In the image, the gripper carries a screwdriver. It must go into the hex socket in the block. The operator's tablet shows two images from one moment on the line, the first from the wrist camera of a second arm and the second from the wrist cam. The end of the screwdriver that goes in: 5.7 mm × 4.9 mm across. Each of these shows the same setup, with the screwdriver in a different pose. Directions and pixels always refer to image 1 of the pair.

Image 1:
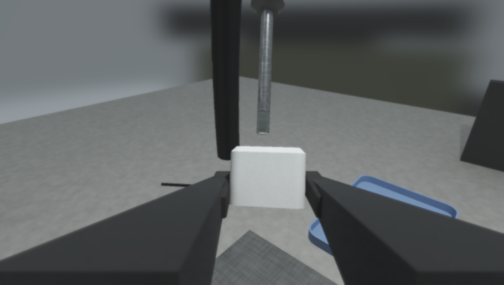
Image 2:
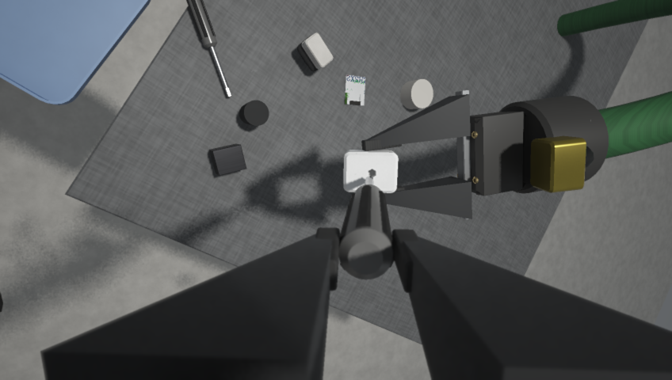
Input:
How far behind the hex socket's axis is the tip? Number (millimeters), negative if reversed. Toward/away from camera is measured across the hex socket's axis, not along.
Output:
1.9
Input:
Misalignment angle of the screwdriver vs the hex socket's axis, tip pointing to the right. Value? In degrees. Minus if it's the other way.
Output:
-0.2
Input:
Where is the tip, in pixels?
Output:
[262, 134]

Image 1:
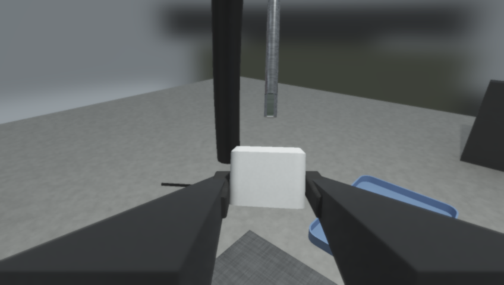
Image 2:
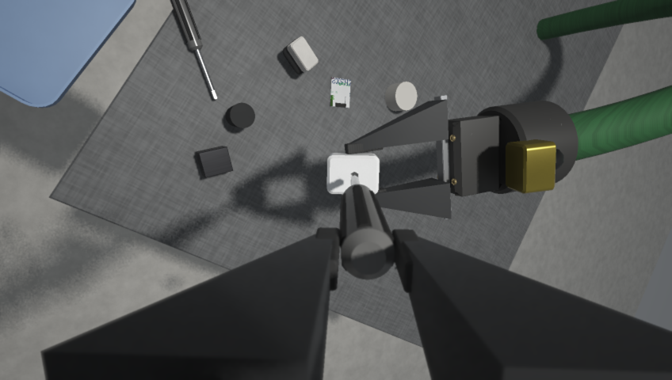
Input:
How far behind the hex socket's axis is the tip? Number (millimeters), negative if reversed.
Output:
0.1
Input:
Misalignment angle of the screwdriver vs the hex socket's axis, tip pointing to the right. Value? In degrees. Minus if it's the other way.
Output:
0.0
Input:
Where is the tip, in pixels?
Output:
[270, 117]

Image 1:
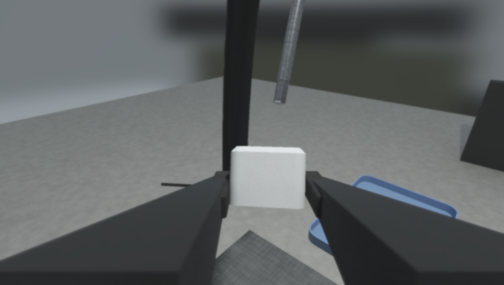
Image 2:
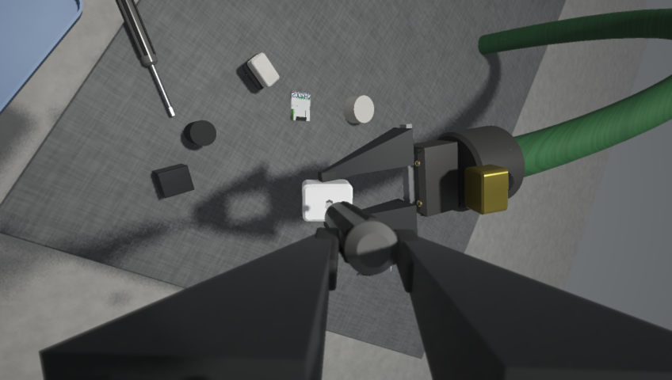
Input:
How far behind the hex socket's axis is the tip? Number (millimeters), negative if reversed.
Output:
2.1
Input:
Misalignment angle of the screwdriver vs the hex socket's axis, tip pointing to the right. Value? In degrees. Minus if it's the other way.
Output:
-8.9
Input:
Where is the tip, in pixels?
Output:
[279, 103]
